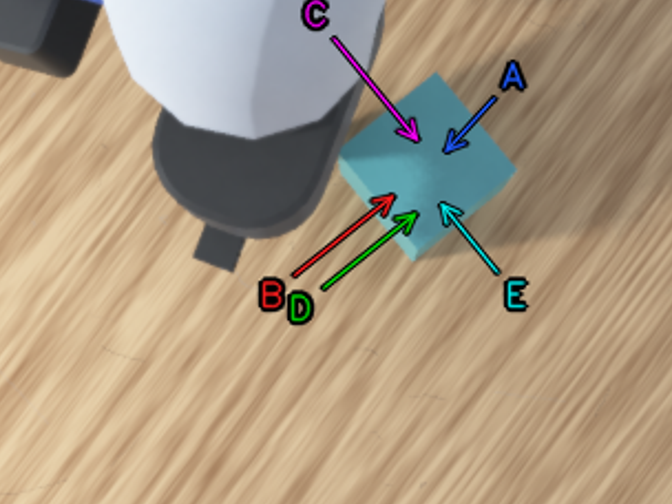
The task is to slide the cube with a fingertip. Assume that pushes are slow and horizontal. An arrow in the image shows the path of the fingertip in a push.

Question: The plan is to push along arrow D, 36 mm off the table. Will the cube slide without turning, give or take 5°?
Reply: No.
